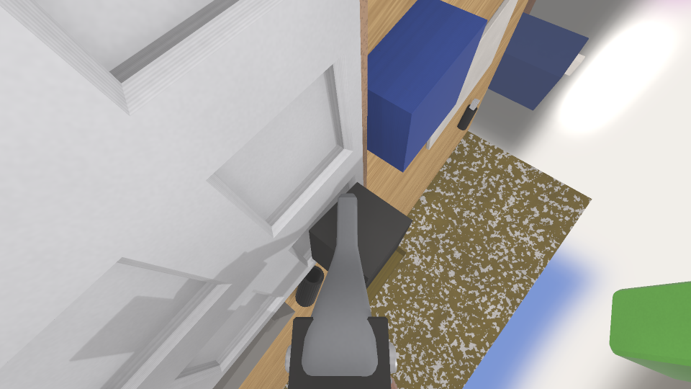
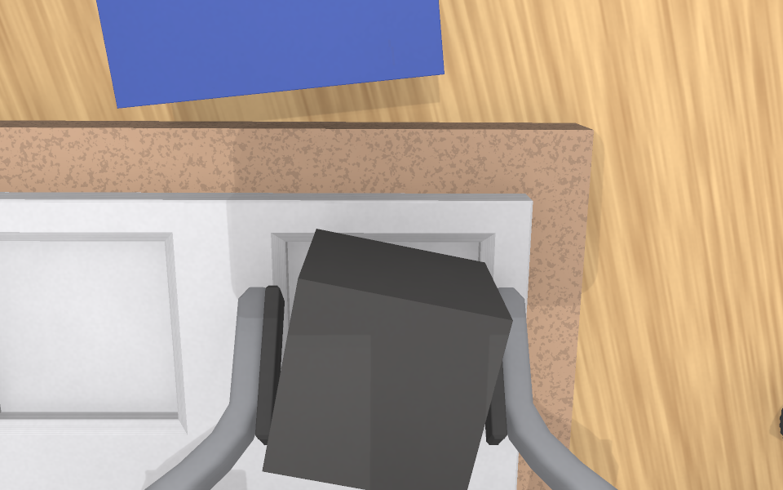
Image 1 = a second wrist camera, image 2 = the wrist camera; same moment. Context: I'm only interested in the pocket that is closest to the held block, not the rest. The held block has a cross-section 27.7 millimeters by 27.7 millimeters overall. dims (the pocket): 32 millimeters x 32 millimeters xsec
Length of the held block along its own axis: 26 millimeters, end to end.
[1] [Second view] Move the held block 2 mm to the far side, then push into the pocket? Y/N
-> No. Roll the held block 12° counterclockwise, as seen from its tail end. Then make that move, and guide it straight in.

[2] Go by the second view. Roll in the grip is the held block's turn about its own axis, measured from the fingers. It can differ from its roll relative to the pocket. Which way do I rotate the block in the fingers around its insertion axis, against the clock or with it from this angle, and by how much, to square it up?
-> Against the clock, 12°

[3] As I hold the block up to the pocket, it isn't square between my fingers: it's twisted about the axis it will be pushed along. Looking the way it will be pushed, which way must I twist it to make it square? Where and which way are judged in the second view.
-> Counterclockwise
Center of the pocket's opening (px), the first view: [329, 225]
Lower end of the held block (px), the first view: [333, 221]
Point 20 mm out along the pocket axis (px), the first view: [368, 255]
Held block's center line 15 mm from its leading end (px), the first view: [362, 243]
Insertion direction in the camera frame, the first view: [-0.78, -0.56, 0.28]
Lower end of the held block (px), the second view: [383, 324]
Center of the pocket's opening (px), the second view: [383, 337]
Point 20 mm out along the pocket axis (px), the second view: [383, 392]
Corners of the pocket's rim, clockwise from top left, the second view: [283, 244], [482, 245], [475, 424], [289, 424]
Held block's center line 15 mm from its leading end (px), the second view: [383, 362]
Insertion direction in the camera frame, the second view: [-0.01, -0.26, 0.97]
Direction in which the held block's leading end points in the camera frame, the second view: [-0.01, -0.26, 0.97]
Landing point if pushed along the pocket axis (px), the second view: [383, 324]
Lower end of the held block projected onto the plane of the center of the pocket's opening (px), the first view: [333, 221]
